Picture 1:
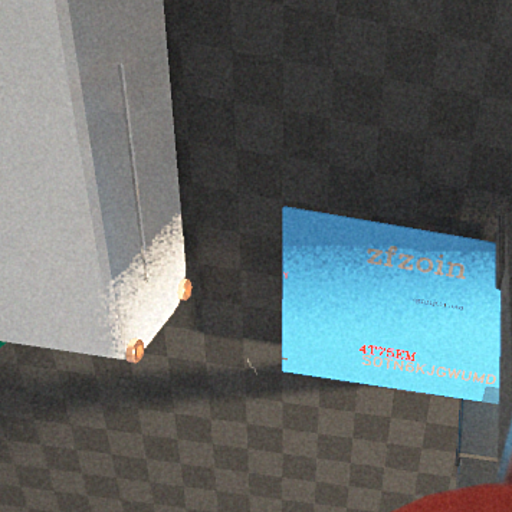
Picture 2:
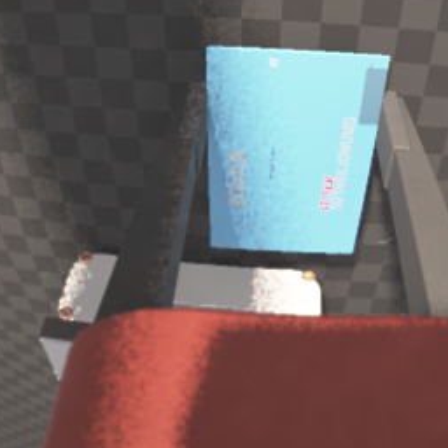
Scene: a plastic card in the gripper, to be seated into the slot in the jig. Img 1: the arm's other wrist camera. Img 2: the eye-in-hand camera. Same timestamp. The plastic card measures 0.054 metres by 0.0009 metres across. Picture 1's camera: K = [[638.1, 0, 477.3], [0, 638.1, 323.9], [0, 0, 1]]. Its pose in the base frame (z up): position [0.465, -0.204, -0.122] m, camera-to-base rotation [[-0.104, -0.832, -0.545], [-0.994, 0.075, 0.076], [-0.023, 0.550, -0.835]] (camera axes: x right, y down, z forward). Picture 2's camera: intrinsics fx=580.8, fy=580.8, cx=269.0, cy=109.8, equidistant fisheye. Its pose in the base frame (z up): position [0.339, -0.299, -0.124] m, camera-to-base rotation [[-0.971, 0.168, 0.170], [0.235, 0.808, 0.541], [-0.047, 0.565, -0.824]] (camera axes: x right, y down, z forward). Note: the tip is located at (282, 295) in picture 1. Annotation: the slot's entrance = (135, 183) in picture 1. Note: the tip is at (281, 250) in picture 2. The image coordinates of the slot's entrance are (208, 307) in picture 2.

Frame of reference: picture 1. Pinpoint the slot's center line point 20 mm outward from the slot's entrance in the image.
(219, 198)
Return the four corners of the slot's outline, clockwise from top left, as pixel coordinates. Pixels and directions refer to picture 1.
(119, 70), (123, 68), (148, 277), (145, 280)
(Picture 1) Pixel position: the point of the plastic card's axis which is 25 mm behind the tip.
(372, 309)
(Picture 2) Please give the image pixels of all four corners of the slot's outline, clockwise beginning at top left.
(146, 299), (272, 310), (272, 313), (146, 303)
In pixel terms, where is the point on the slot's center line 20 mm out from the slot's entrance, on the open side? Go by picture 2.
(207, 278)
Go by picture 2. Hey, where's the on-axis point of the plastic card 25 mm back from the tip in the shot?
(286, 203)
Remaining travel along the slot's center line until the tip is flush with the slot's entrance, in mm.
34.3 mm
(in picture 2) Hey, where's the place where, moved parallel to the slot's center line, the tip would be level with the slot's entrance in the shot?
(277, 303)
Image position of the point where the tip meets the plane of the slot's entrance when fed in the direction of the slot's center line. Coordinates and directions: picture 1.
(156, 275)
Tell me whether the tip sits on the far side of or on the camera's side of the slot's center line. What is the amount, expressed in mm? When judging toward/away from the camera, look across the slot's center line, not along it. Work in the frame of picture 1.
18.6 mm to the far side
